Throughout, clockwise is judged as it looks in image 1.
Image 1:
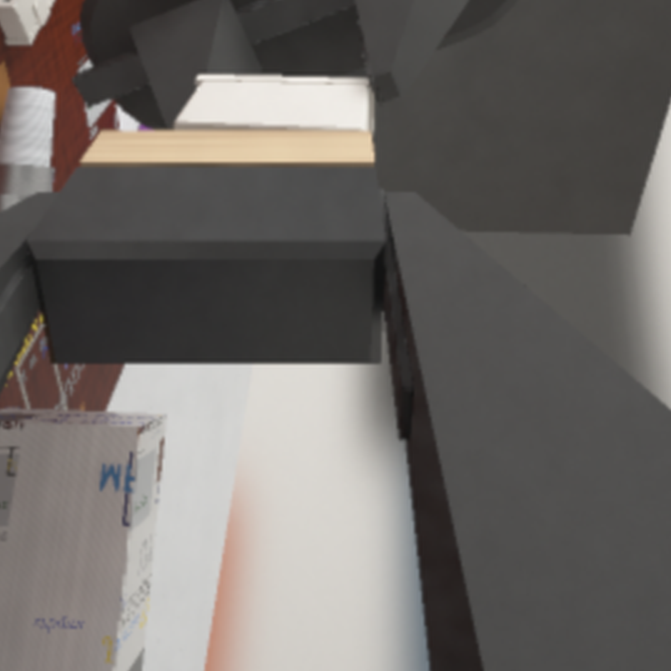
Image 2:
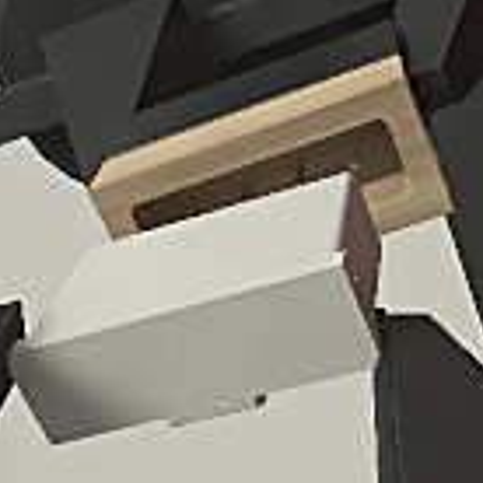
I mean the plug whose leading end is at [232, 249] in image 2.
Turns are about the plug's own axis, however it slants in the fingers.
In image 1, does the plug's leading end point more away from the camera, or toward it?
toward
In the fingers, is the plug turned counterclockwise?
no
